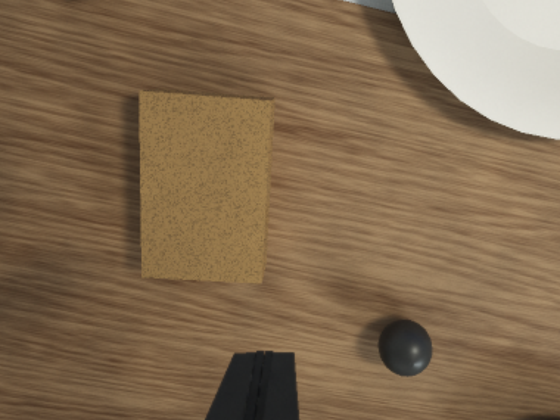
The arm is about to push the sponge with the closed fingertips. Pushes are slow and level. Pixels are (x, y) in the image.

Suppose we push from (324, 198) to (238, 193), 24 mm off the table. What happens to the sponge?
It slides along with almost no turn.
